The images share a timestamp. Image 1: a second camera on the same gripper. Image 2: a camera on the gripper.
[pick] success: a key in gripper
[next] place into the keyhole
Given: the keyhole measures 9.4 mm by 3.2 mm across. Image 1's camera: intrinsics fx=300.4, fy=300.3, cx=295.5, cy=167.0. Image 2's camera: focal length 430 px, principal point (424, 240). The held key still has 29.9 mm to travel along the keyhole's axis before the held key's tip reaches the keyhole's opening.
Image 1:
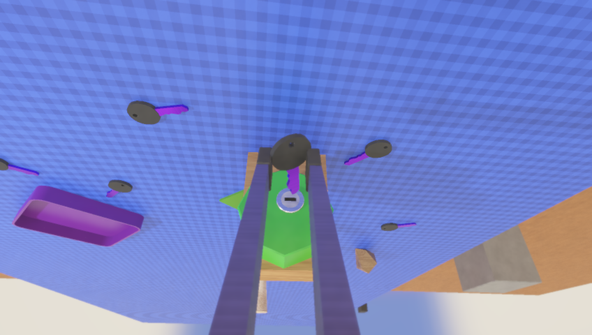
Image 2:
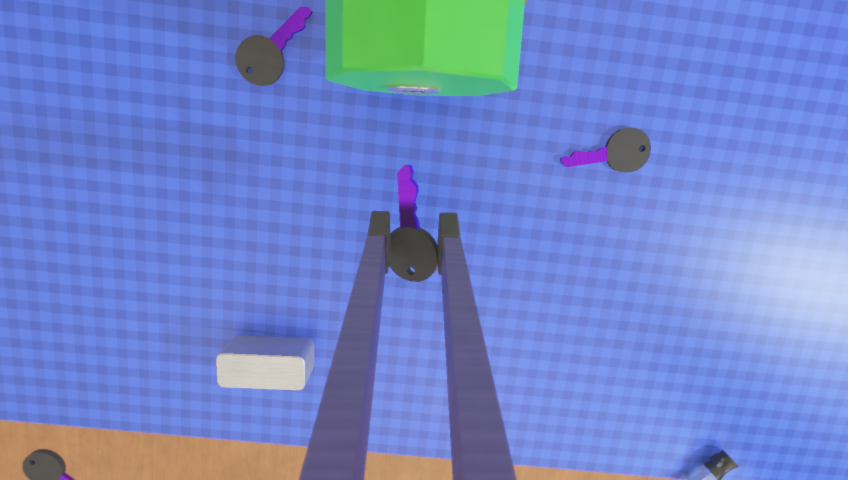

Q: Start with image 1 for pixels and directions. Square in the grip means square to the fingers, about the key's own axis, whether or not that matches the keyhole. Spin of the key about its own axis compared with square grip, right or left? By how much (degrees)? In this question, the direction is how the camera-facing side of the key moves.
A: 25° right
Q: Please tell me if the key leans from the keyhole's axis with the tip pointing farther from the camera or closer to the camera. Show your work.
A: Tip at (293, 192)
50 mm back along its center line: (290, 139)
If it were straight, that would be at (297, 150)
The difference has a component of 10.9 px farther from the camera
At about 1.42 px/mm, that's 10.9 / 1.42 = 7.7 mm
Its back end leans asin(7.7 / 50) = 9° that way, so its tip points closer to the camera
So: Closer
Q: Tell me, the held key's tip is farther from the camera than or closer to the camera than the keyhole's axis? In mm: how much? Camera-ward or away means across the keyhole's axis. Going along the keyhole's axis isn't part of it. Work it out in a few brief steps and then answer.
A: Image 1: tip at (293, 192), keyhole at (290, 199)
Image 2: tip at (407, 165), keyhole at (413, 91)
Let g be the gap along the axis, d the offset away from image 1's camera, and s the offset to the right in image 1
s ≈ 1.8 mm
In image 1 it looks 4.8 mm out along the axis: 0.45 g + 0.89 d - 0.01 s = 4.8
In image 2 it looks 28.6 mm out along the axis: 0.99 g + 0.11 d - 0.01 s = 28.6
Solving: g = 30.0 mm, d = -9.8 mm
So: 9.8 mm closer
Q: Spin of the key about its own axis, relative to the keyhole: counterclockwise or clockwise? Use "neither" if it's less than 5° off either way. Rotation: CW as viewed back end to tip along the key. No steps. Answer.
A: Counterclockwise
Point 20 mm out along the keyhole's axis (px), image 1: (291, 187)
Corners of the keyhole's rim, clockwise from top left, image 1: (284, 197), (296, 197), (296, 201), (284, 201)
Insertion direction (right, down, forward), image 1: [-0.05, 0.54, 0.84]
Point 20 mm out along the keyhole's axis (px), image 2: (411, 140)
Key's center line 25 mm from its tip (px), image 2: (410, 223)
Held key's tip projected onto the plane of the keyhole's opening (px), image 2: (410, 88)
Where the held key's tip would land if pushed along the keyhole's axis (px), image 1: (291, 210)
